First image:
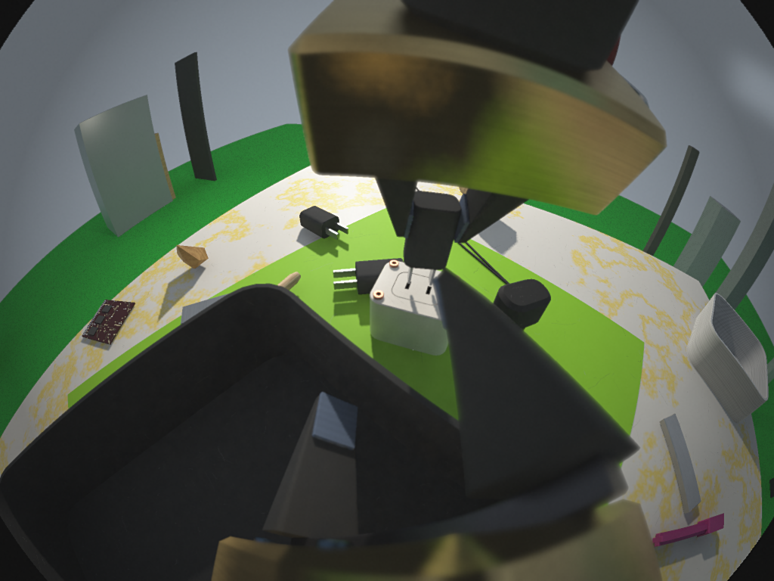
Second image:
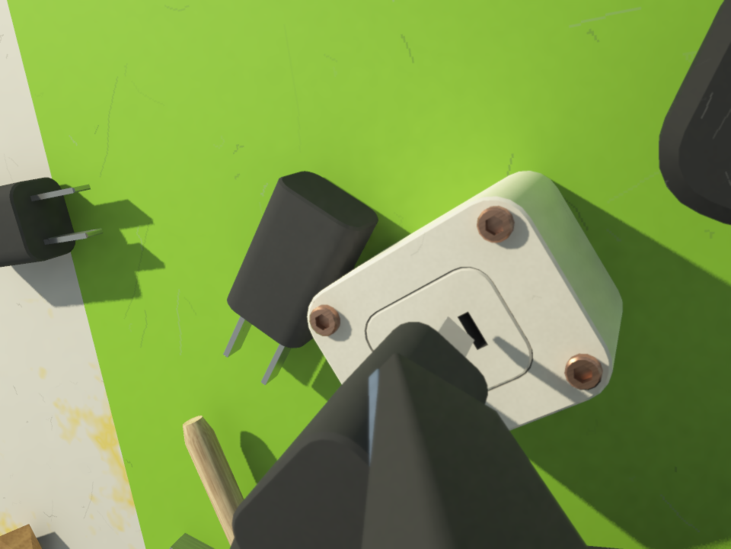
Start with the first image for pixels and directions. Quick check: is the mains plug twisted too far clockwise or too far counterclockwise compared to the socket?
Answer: counterclockwise

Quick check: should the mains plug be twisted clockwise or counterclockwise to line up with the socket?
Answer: clockwise

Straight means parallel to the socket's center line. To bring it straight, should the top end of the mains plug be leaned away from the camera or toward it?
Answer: Lean it 3 degrees away from the camera.

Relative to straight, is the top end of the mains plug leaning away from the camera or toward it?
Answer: It leans 3 degrees toward the camera.

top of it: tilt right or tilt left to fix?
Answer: left

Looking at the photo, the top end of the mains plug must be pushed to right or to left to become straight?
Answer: left
